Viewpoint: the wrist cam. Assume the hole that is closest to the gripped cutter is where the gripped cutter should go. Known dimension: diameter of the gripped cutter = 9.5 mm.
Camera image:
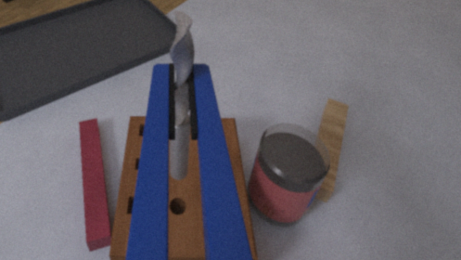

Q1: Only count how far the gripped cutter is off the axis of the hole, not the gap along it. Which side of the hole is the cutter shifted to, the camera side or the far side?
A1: The camera side, 2 mm.

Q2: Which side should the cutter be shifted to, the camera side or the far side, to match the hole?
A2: The far side, 2 mm.
